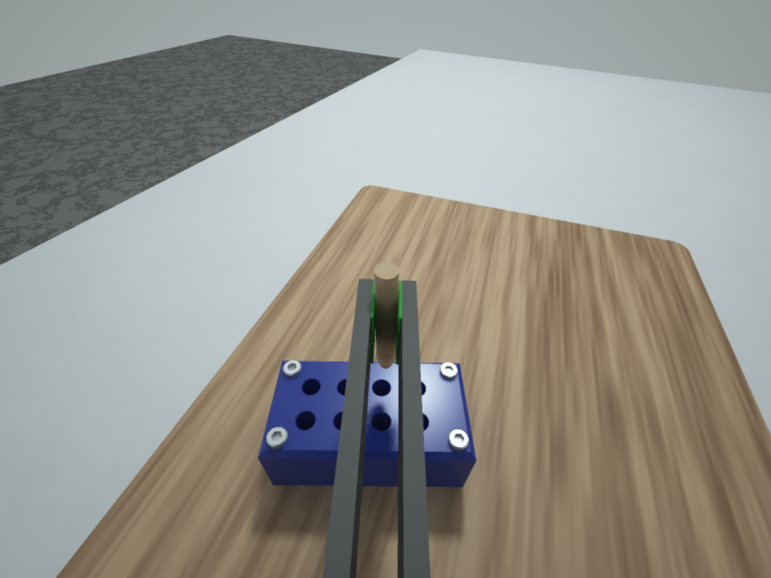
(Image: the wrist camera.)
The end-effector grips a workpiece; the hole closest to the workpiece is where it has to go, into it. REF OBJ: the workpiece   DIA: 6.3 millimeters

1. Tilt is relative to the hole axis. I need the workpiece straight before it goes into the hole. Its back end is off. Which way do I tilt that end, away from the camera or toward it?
Away from the camera.
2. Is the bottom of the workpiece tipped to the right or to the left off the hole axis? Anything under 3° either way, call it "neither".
neither
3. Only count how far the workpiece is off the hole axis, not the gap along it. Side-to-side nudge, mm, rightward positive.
-1.2 mm
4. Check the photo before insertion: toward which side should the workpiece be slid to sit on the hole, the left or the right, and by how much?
The left, 1.2 mm
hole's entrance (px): (381, 387)
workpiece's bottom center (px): (385, 363)
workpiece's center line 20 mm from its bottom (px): (386, 327)
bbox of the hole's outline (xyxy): [372, 379, 390, 395]
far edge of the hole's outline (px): (381, 379)
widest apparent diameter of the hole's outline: 18 px
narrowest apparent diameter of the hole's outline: 16 px
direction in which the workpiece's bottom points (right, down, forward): [0.00, 0.69, 0.72]
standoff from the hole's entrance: 14.6 mm
